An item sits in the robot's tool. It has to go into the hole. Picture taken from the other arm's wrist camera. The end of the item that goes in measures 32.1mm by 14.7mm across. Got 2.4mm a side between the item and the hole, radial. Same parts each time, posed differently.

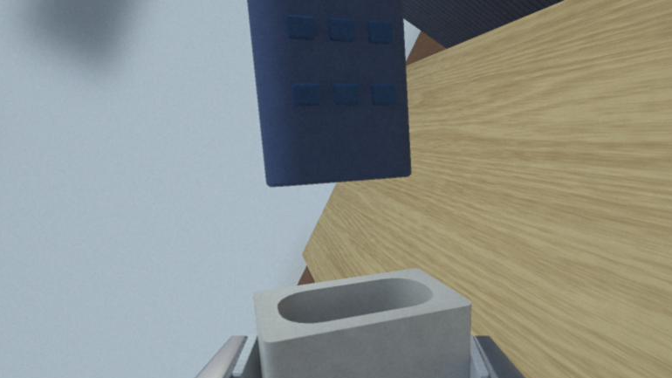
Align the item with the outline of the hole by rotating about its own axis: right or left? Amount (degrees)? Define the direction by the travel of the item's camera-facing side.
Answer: Left, 3 degrees

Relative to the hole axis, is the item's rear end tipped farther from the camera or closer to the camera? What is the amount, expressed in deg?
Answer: Farther, 5 degrees

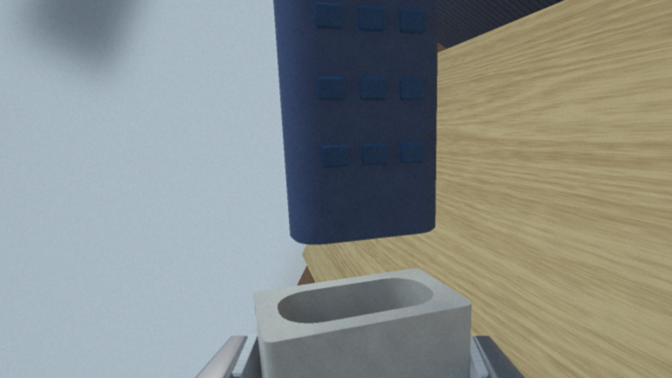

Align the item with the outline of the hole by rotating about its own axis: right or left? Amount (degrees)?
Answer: Left, 1 degree

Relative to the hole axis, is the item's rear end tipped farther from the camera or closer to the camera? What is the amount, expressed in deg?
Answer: 0 degrees

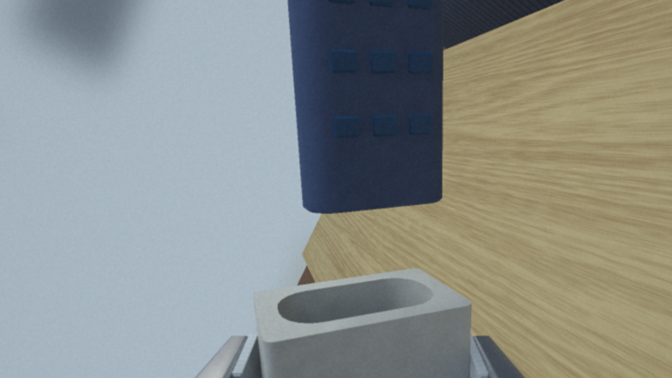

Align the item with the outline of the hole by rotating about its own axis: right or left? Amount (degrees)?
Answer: Left, 1 degree

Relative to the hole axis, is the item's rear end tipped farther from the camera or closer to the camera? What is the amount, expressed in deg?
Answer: 0 degrees

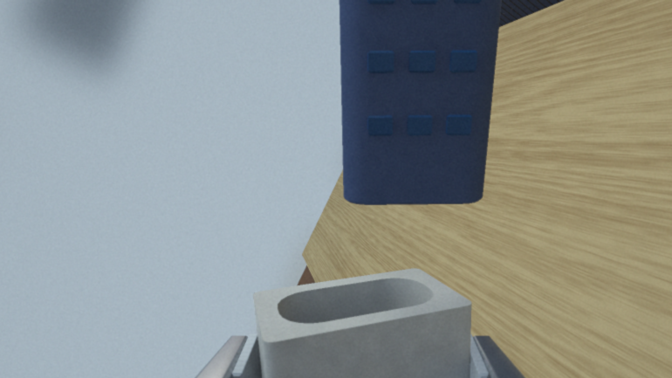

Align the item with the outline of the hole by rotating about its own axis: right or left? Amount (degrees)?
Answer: Right, 18 degrees

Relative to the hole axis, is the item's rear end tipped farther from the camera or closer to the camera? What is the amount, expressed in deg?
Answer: Closer, 6 degrees

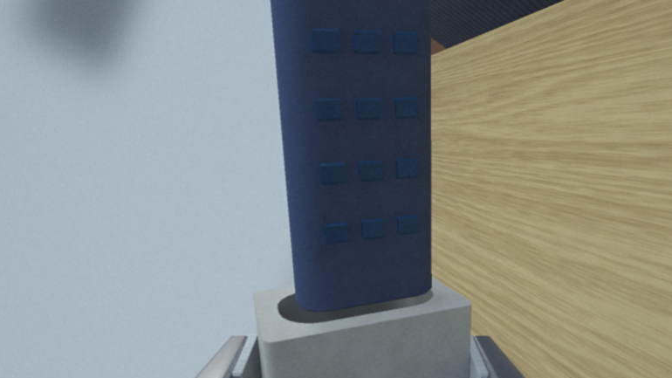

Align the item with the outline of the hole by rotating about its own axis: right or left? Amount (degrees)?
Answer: 0 degrees

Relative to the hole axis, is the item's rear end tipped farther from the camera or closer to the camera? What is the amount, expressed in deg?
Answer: 0 degrees

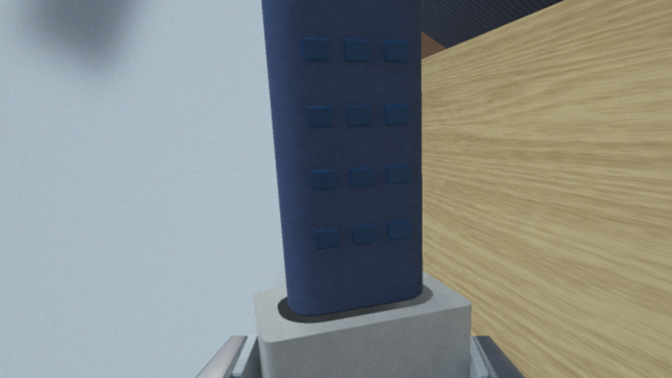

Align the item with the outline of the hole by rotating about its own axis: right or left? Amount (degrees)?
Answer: 0 degrees

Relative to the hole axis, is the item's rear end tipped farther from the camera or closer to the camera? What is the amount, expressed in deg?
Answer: 0 degrees
